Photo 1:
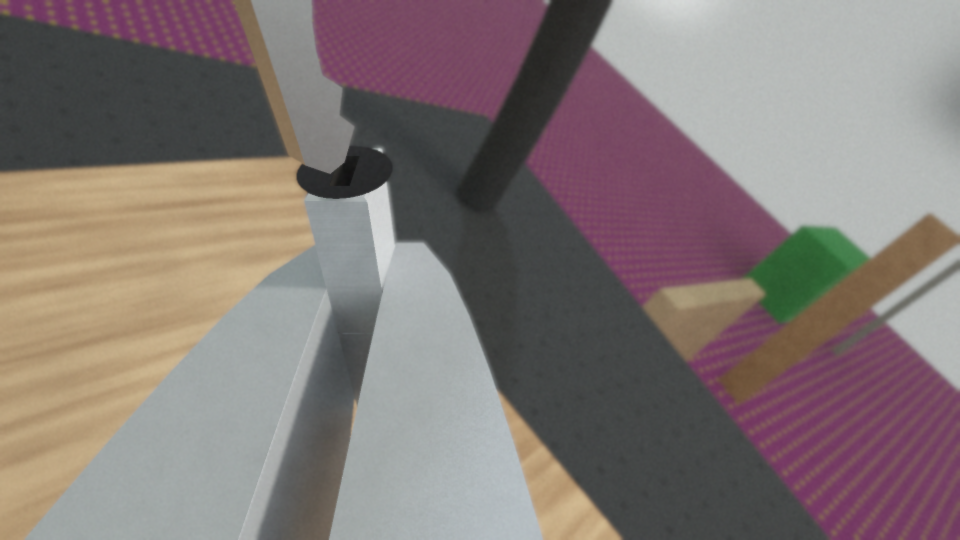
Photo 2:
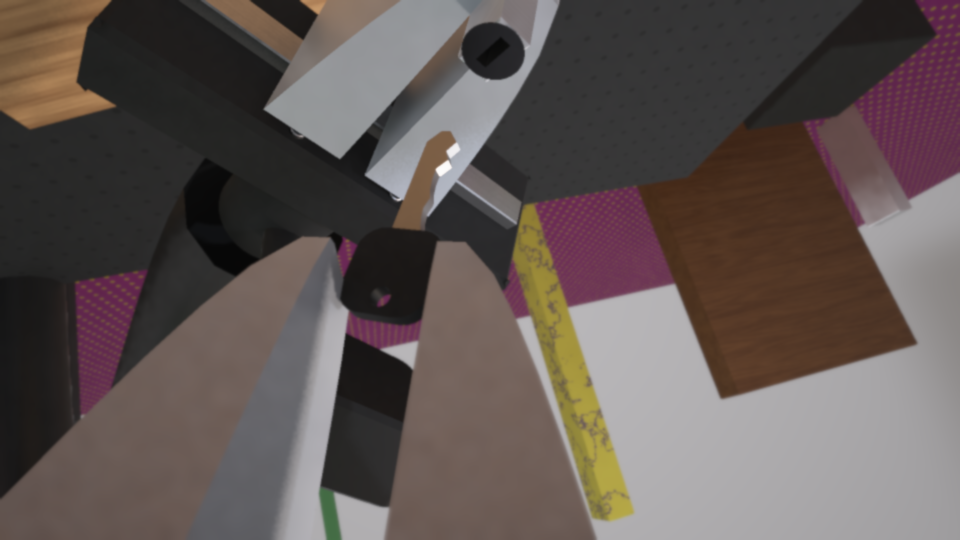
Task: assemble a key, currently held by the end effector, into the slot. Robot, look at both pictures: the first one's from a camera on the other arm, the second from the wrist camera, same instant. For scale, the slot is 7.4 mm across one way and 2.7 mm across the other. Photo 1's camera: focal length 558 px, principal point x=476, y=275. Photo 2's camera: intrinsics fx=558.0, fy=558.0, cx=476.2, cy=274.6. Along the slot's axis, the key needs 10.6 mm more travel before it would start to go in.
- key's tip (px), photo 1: x=329, y=163
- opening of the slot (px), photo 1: x=344, y=170
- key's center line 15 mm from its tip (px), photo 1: x=289, y=24
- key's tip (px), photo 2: x=447, y=134
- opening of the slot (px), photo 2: x=492, y=52
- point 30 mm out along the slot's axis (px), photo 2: x=468, y=156
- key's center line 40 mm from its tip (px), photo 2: x=383, y=302
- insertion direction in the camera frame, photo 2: [0.16, -0.82, 0.56]
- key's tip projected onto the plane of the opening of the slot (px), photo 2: x=456, y=102
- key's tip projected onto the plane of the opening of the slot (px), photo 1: x=345, y=243
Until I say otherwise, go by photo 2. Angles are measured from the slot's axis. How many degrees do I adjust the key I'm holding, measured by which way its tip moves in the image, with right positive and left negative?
-5.0°
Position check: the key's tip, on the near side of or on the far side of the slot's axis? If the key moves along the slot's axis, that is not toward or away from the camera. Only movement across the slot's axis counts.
far side
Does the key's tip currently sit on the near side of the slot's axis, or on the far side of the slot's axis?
far side
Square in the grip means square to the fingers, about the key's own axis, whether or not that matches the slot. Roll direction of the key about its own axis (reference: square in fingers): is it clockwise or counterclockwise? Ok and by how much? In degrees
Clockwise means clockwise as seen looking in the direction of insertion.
counterclockwise, 16.0°
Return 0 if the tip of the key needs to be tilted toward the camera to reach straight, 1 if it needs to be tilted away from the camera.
1
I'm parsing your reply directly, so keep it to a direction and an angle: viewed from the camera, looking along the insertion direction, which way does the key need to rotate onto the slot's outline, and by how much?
counterclockwise 33.6°
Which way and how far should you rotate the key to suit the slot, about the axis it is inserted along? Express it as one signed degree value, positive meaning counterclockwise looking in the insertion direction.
+33.6°
